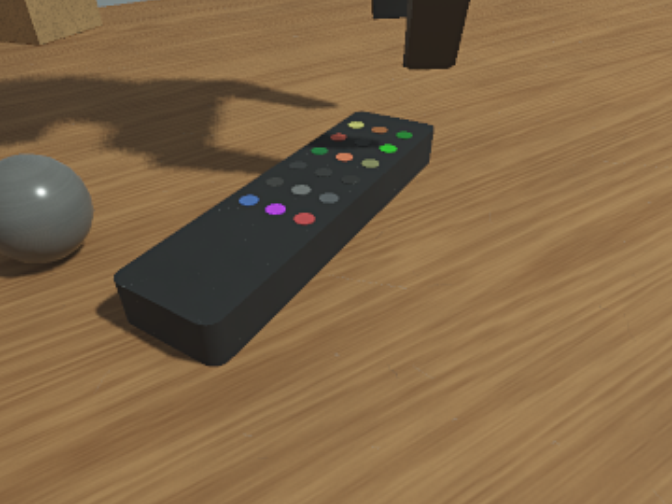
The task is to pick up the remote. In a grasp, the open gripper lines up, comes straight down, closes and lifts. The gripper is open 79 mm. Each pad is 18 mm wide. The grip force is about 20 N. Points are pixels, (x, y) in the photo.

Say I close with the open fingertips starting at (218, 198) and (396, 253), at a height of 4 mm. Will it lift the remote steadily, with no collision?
Yes.
